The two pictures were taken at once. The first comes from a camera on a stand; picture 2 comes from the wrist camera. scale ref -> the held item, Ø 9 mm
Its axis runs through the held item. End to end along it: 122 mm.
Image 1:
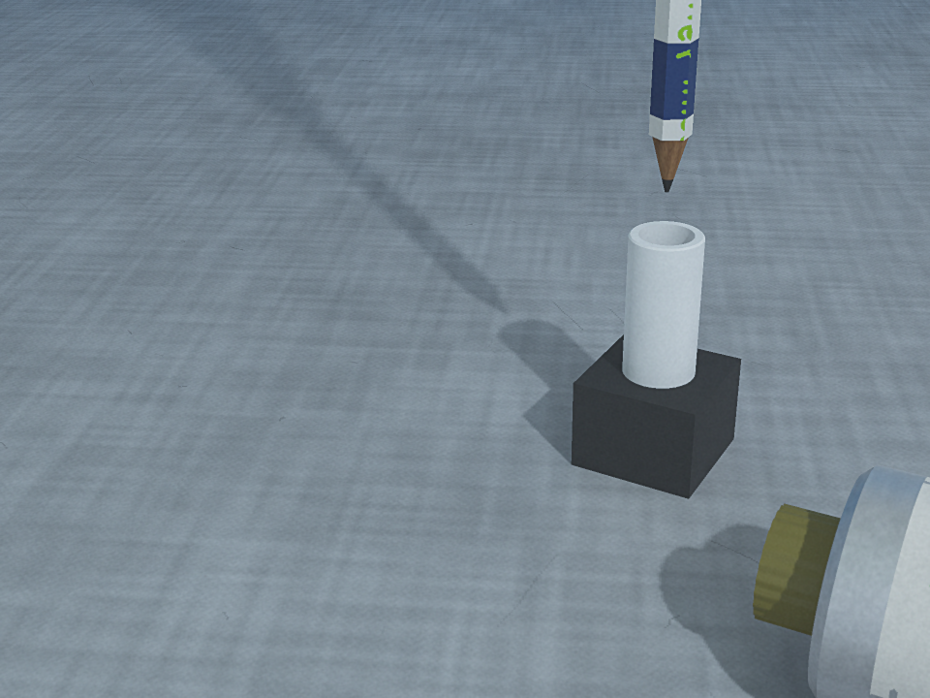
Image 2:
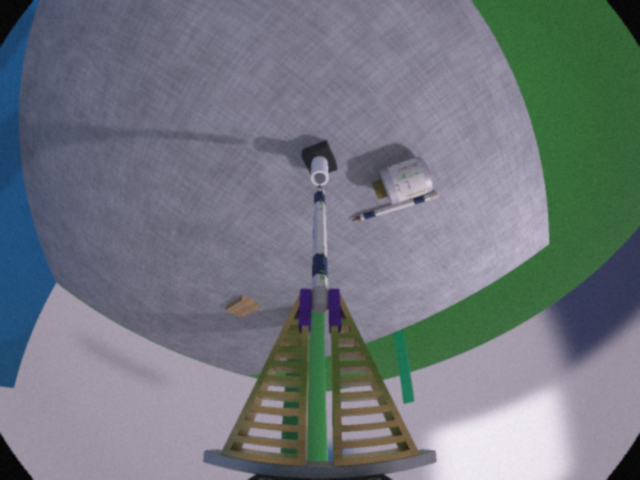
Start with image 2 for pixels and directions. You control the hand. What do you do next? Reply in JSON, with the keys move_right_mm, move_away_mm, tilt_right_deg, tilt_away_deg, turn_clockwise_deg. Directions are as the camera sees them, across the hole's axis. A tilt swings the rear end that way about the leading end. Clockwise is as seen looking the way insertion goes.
{"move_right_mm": 0.0, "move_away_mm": -0.7, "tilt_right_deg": 0, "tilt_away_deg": 0, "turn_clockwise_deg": 0}
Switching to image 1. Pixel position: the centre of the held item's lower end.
(666, 191)
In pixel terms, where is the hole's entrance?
(666, 234)
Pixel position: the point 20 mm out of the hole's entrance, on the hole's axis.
(672, 145)
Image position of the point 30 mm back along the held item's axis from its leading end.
(675, 50)
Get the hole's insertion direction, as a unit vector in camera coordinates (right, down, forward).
[0.02, 0.89, 0.46]
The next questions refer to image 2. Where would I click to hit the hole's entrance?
(319, 178)
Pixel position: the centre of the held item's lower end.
(319, 184)
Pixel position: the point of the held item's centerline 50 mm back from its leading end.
(319, 219)
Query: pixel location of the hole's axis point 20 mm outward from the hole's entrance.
(319, 189)
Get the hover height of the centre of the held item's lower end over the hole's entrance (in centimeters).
1.00 cm
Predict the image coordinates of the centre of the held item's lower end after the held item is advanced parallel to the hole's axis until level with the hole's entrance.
(319, 179)
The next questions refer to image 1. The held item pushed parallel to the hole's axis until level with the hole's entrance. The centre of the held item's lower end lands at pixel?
(664, 235)
